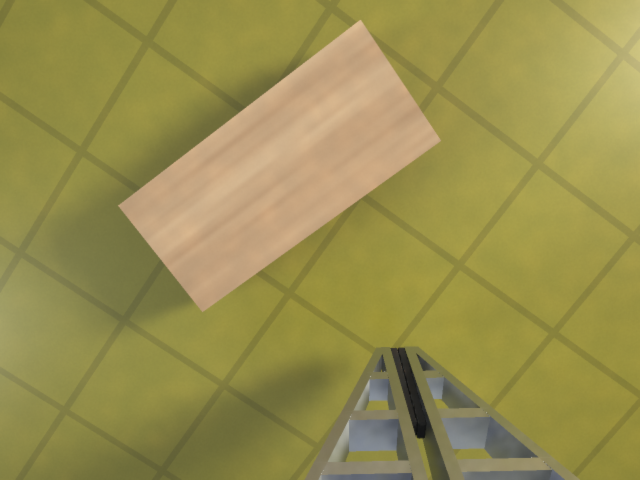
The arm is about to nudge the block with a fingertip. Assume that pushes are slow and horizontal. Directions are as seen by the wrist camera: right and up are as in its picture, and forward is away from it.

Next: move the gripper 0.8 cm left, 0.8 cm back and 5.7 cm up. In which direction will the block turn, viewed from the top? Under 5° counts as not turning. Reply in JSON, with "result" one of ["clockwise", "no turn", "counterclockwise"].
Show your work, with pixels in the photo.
The push goes from (396, 353) to (371, 147).
In the photo, it goes mostly up.
The center of mass is at (281, 174).
The push's line passes right of the center of mass.
Pushing up, right of the center of mass, turns it counterclockwise.
Answer: {"result": "counterclockwise"}
